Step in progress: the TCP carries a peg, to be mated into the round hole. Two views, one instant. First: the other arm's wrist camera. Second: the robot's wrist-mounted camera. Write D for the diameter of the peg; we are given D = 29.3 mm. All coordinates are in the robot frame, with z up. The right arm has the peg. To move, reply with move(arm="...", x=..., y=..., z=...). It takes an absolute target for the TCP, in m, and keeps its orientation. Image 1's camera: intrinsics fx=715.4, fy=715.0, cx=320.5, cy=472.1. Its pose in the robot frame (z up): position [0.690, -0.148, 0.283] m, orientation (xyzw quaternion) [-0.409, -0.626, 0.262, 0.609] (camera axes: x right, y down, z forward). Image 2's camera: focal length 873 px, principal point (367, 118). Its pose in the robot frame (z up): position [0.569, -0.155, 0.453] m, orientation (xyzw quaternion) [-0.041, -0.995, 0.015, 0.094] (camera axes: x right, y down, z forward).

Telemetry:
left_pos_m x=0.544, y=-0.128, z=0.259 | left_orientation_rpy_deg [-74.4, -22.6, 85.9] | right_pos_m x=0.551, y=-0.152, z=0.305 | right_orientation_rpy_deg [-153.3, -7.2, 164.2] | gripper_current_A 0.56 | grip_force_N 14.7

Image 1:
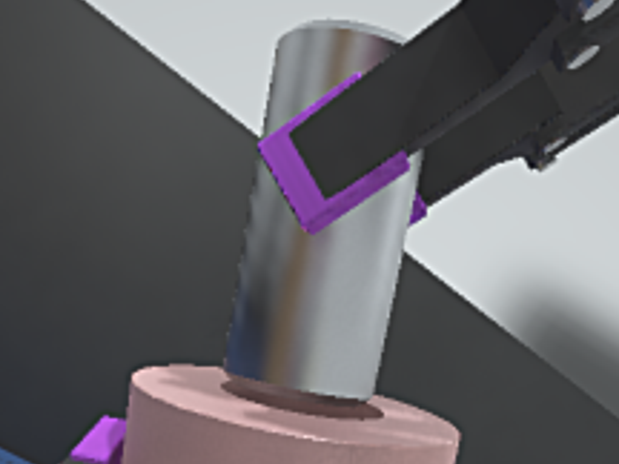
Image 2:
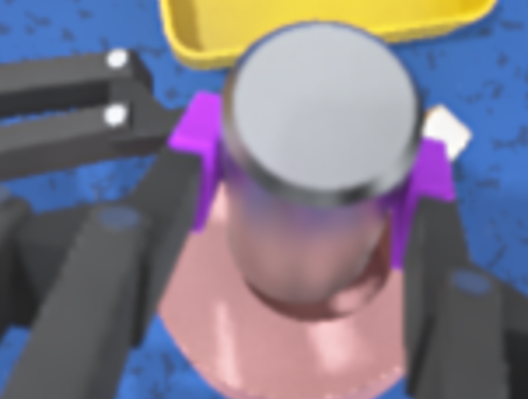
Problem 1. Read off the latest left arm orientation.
[-74.4, -22.6, 85.9]
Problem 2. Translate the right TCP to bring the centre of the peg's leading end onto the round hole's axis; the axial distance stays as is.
move(arm="right", x=0.548, y=-0.150, z=0.306)
